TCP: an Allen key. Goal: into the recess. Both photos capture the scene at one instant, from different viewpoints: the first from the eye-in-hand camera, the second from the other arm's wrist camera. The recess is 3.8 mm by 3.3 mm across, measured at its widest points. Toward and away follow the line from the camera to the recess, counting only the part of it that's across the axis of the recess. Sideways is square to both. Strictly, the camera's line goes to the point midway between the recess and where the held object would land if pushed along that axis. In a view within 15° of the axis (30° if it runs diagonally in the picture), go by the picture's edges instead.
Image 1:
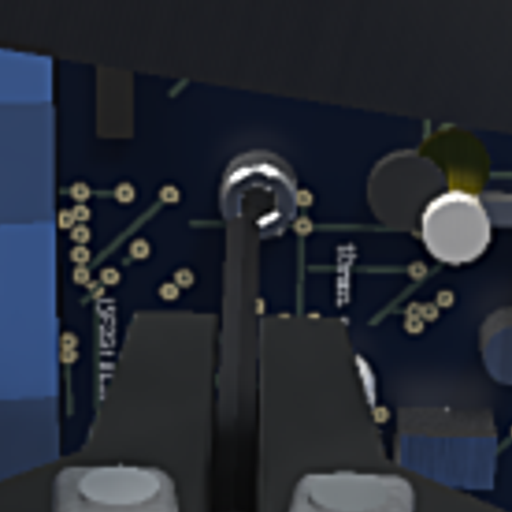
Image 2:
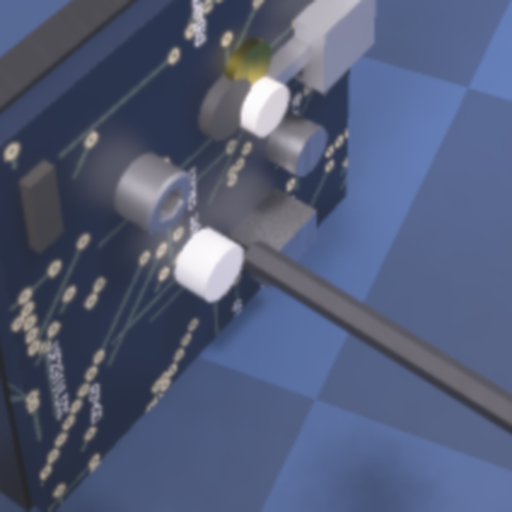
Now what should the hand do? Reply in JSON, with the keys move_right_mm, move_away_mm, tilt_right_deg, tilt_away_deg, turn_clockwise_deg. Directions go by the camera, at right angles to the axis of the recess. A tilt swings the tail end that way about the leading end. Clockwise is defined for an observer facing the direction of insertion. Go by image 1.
{"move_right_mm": 1.4, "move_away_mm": 2.0, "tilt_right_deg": 0, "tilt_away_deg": -2, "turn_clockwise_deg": 0}

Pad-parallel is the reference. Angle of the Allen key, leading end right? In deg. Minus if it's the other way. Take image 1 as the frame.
0
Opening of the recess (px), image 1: (258, 204)
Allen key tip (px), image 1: (243, 229)
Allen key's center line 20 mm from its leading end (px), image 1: (239, 324)
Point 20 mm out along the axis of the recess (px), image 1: (258, 284)
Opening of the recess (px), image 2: (172, 204)
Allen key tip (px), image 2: (250, 252)
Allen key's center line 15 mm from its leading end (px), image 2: (369, 326)
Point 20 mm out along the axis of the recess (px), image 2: (321, 292)
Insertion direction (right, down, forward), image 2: [-0.81, -0.38, 0.44]
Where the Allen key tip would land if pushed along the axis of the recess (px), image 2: (162, 200)
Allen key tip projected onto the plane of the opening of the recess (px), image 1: (244, 184)

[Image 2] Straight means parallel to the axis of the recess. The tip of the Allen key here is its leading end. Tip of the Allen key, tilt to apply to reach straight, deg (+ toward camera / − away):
-2°

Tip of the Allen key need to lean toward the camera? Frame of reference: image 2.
No
